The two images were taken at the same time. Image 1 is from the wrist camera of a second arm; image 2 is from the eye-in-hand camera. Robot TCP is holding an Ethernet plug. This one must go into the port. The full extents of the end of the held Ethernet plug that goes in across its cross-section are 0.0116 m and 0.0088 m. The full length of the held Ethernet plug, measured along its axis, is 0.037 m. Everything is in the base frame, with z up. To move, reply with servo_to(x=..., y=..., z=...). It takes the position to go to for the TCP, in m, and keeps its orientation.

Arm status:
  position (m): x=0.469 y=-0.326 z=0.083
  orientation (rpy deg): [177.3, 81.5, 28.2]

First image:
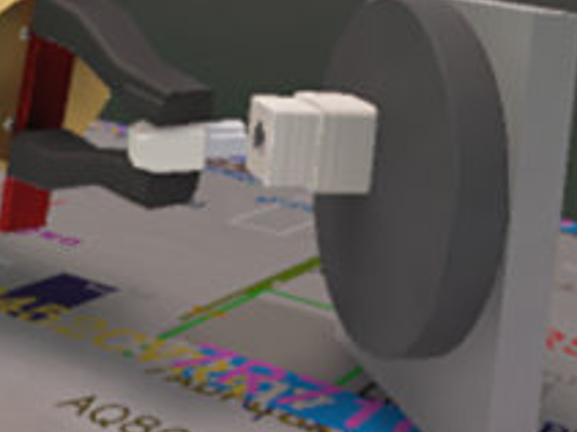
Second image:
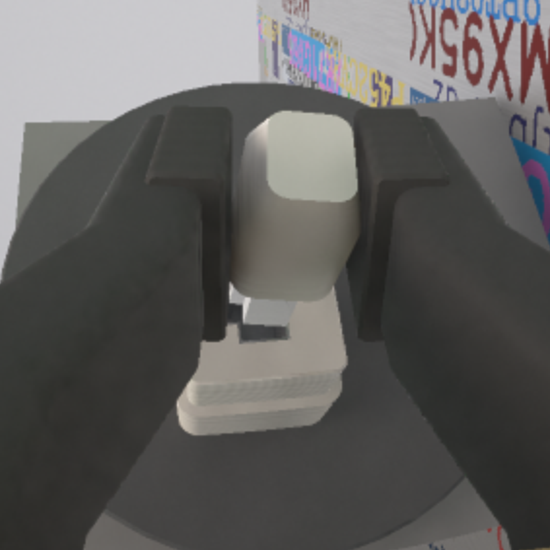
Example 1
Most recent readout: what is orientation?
[177.3, 81.5, 28.2]
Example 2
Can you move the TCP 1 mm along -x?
servo_to(x=0.468, y=-0.326, z=0.083)
